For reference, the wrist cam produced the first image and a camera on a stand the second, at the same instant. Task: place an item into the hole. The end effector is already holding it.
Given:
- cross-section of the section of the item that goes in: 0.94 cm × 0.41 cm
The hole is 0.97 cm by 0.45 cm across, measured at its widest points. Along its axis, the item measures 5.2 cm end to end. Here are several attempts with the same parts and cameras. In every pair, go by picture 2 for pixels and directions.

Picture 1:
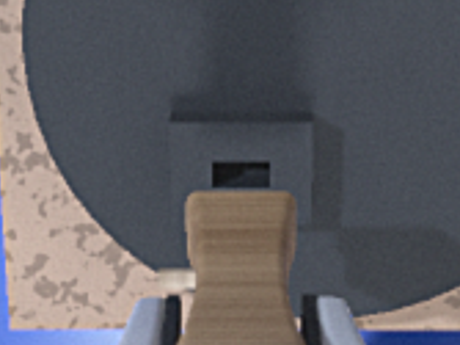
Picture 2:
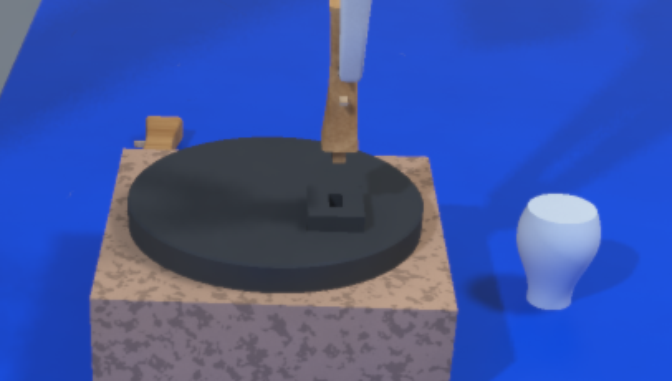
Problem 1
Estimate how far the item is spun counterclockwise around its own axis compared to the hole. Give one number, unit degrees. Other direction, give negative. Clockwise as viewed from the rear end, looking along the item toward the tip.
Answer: 0
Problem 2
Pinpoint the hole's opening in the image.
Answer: [335, 200]
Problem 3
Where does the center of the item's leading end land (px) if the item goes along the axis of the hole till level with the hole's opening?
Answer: [335, 200]
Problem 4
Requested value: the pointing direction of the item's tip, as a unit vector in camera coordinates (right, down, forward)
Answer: [-0.01, 0.84, 0.54]

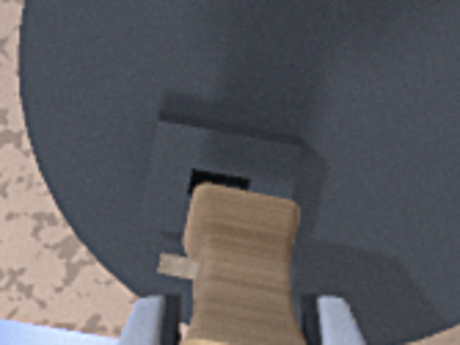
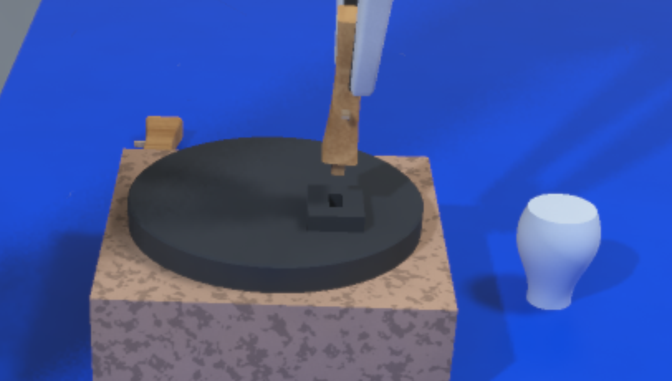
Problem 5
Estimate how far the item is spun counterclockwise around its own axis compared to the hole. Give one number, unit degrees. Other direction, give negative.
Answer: -2
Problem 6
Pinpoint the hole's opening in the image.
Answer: [335, 200]
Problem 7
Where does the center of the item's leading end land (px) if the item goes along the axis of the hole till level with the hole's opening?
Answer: [335, 195]
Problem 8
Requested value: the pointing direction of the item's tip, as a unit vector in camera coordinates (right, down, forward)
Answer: [-0.06, 0.84, 0.54]

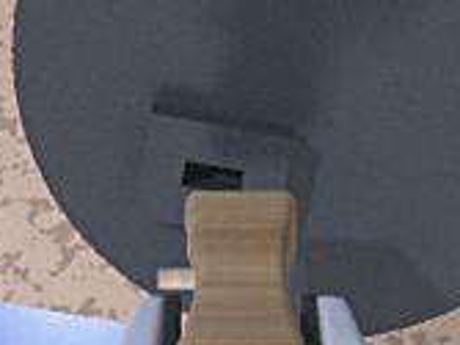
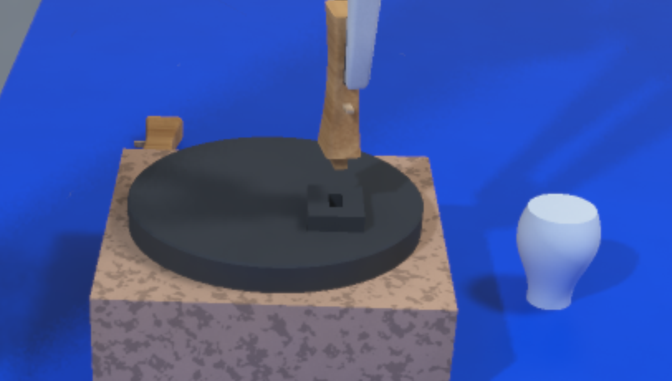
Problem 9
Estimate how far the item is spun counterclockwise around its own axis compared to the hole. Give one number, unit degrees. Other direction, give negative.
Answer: 11
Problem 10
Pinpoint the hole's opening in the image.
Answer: [335, 200]
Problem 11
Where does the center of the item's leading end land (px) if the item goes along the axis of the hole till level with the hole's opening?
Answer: [335, 194]
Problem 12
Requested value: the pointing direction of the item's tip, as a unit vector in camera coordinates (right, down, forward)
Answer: [-0.01, 0.84, 0.54]

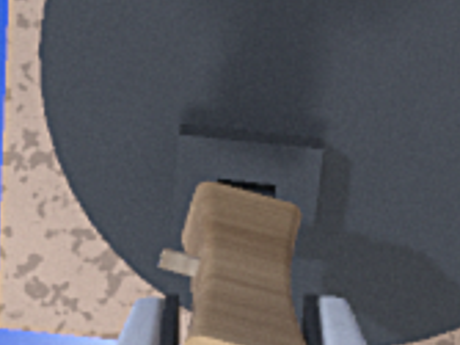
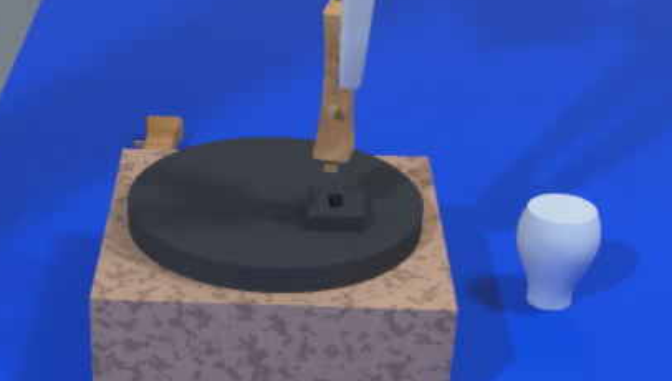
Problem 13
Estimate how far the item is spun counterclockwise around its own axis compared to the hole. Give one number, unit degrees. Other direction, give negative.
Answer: -11
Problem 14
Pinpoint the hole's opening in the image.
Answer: [335, 200]
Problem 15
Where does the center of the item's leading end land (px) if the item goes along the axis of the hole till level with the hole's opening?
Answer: [330, 200]
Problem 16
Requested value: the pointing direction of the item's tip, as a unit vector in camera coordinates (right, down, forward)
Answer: [-0.03, 0.86, 0.51]

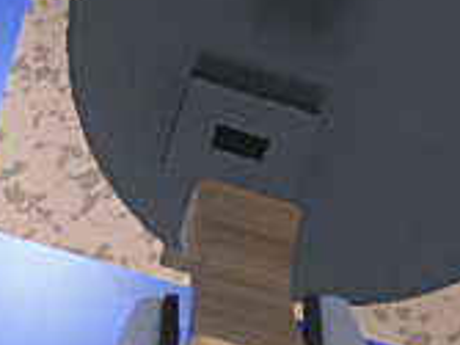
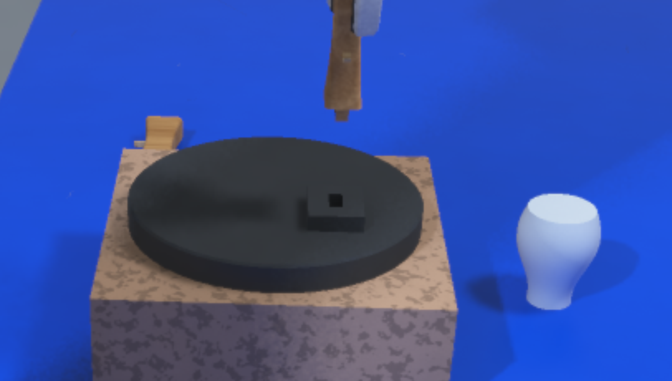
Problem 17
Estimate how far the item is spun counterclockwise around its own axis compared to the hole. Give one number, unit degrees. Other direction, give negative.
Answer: 0
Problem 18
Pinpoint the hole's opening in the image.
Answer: [335, 200]
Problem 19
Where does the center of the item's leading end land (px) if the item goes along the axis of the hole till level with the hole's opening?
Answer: [335, 200]
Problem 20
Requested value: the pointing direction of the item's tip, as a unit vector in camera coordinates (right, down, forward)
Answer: [-0.01, 0.84, 0.54]
